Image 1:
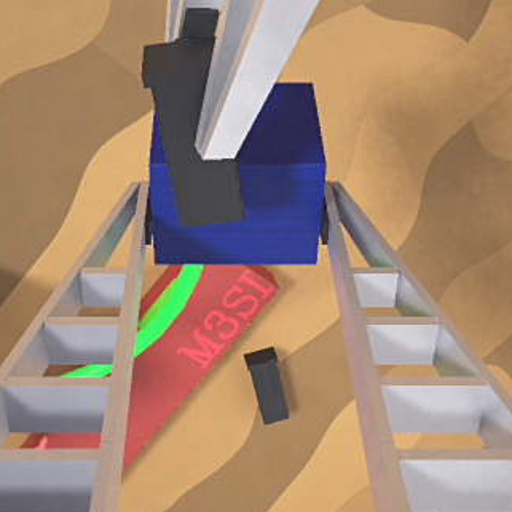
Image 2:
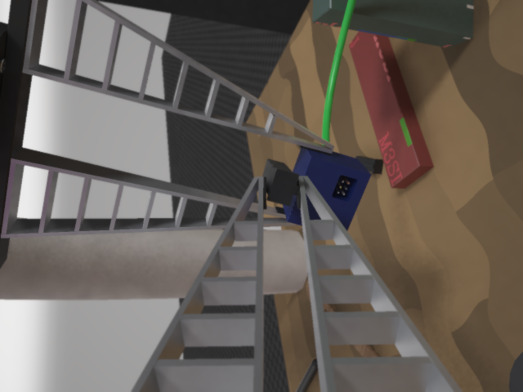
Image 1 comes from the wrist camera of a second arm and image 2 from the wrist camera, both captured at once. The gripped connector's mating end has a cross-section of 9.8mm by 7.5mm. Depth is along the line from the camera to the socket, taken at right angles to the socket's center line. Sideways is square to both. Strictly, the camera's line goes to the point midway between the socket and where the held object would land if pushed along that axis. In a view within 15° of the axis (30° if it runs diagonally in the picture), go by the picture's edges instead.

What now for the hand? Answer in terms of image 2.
Tilt the gripped connector's rear end 5° left and 6° away from the camera, pivoting on its leading end. Shift the gripped connector 22.9 mm right and 19.6 mm away from the camera. Then push it straight in.
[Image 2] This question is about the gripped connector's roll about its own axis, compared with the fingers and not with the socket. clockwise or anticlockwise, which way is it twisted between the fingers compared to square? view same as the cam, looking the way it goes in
clockwise
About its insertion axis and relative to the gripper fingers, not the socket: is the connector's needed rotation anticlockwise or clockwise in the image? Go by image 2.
anticlockwise
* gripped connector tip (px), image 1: x=211, y=209
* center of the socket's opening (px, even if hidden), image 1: x=202, y=106
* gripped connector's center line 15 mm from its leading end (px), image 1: x=197, y=128
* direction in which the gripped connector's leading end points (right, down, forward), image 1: [0.14, 0.77, 0.62]
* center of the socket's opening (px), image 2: x=344, y=188
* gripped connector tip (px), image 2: x=273, y=172
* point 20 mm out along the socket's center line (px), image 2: x=357, y=207
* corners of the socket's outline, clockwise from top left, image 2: x=340, y=174, x=358, y=179, x=348, y=202, x=331, y=197
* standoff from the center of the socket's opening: 0.8 mm
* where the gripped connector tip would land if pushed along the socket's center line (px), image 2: x=272, y=172
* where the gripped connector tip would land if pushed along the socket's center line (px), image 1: x=211, y=213
